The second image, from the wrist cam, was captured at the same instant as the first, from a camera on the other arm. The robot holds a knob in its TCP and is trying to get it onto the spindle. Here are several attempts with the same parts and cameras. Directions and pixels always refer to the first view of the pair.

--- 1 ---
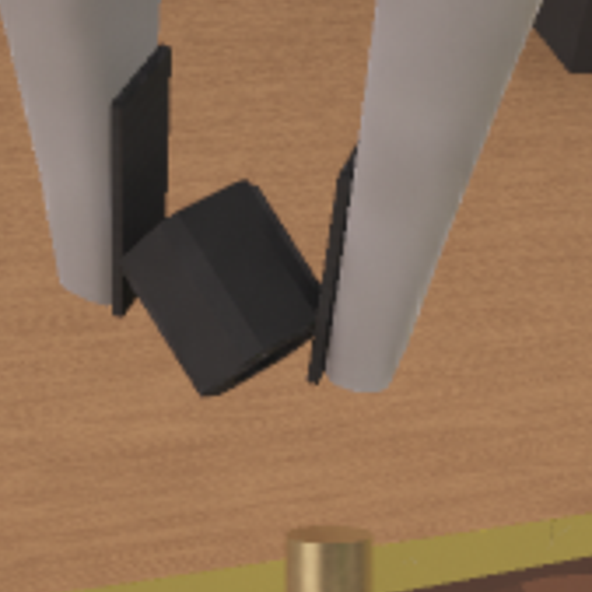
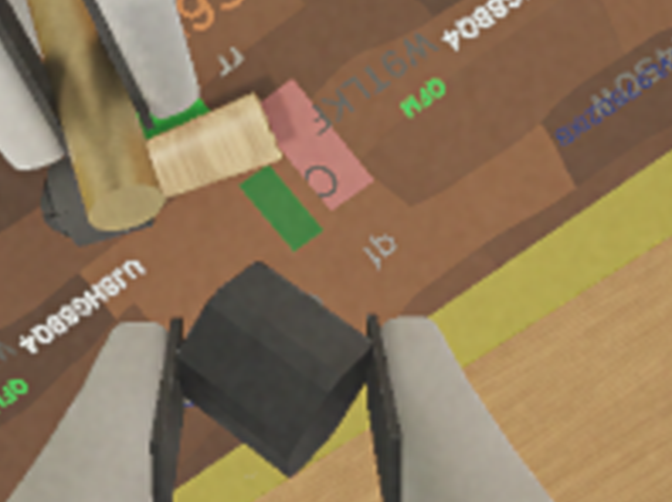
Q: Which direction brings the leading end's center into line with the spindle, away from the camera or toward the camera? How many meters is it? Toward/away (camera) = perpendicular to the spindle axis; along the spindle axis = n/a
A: 0.000 m
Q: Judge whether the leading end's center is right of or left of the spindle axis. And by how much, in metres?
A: 0.005 m left
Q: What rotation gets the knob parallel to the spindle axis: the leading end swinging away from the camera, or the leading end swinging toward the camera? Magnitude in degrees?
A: 9.6° away
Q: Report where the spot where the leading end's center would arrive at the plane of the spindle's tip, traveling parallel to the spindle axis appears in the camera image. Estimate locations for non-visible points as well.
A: [273, 534]
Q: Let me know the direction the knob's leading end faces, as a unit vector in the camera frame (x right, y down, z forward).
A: [0.53, 0.84, -0.05]

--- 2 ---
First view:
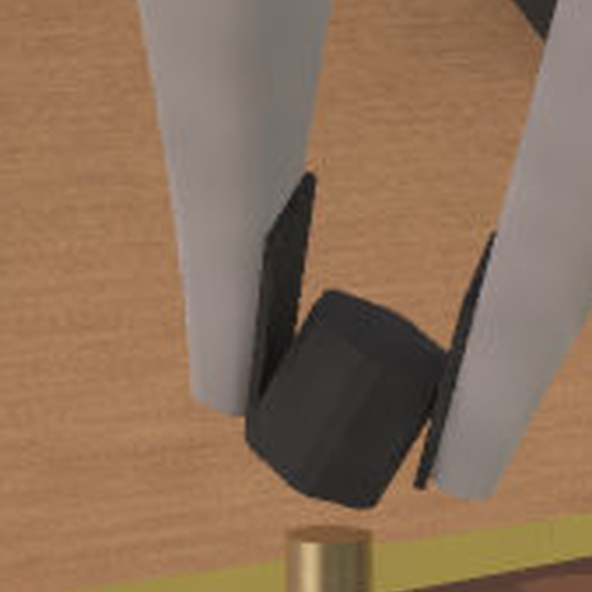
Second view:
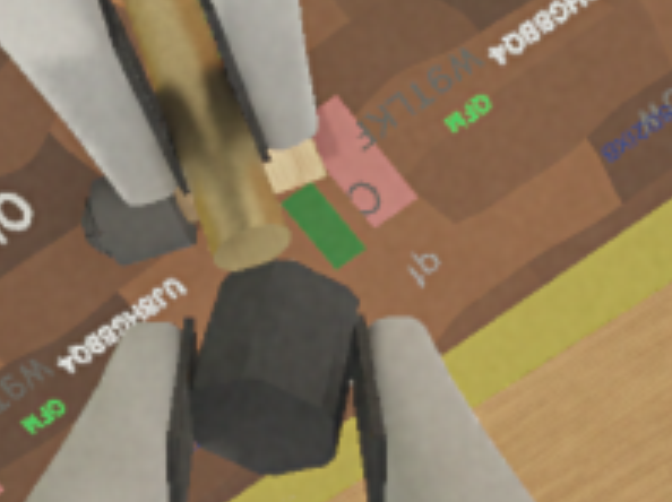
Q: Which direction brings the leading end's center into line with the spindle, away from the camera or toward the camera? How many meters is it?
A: 0.003 m toward
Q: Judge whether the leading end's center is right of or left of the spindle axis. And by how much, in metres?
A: 0.001 m left
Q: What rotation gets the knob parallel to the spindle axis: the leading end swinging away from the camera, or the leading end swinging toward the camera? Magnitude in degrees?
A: 19.6° toward
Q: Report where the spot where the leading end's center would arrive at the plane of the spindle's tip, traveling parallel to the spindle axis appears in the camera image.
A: [313, 527]
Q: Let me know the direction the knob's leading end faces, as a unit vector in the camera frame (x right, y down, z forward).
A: [-0.46, 0.81, 0.37]

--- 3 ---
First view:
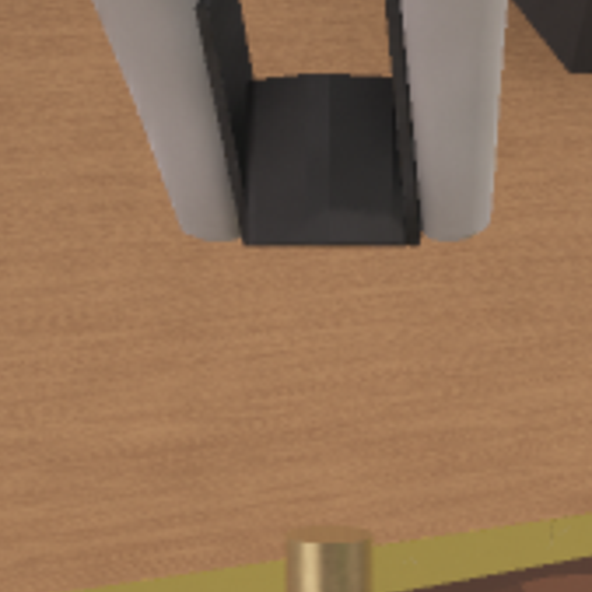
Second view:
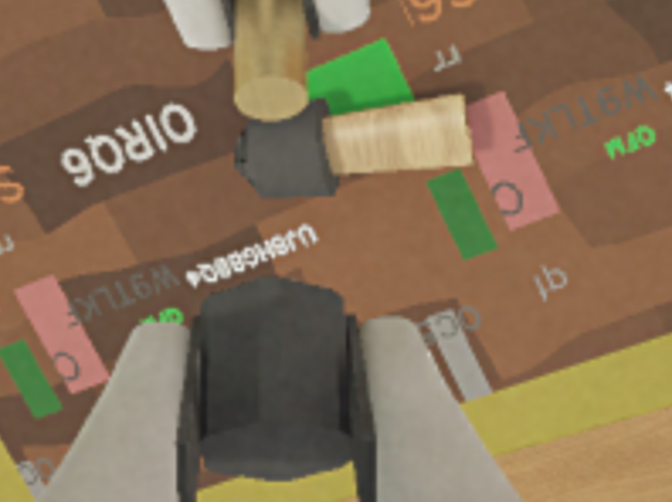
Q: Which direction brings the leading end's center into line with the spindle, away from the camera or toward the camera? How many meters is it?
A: 0.000 m
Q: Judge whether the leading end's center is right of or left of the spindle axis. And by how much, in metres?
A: 0.000 m
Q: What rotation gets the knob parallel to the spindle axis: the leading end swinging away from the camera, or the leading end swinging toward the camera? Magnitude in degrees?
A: 0.0°
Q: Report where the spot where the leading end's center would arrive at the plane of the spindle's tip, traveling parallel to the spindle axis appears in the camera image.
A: [329, 534]
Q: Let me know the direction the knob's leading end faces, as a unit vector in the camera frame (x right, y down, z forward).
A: [0.00, 1.00, 0.09]

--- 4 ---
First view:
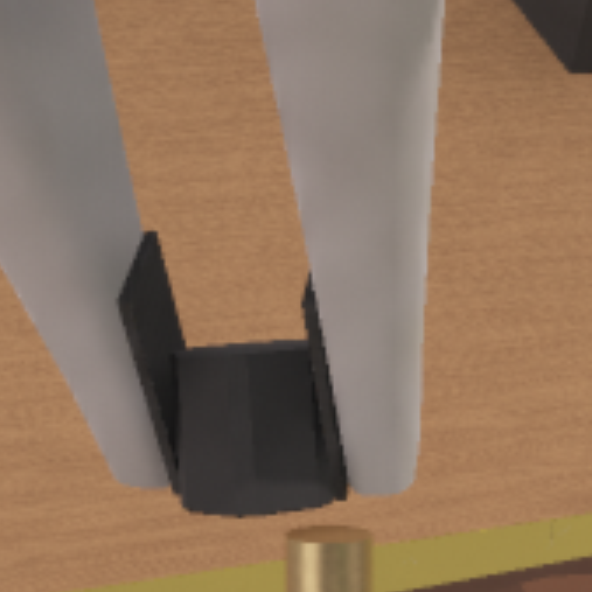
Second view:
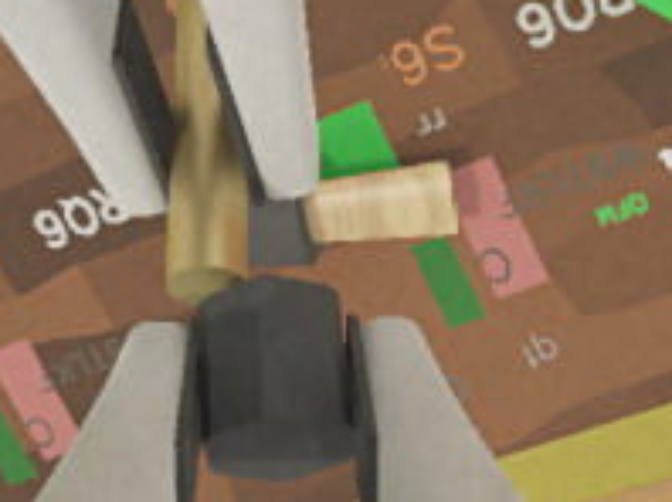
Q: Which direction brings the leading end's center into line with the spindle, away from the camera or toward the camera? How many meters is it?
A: 0.001 m toward
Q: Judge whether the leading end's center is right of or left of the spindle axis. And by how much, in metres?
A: 0.006 m left
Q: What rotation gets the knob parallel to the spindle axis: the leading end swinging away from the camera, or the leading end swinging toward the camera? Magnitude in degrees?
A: 0.5° toward
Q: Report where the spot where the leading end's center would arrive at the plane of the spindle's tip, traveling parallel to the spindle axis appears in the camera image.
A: [262, 531]
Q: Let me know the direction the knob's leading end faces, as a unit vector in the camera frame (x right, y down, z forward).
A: [0.06, 0.99, 0.10]
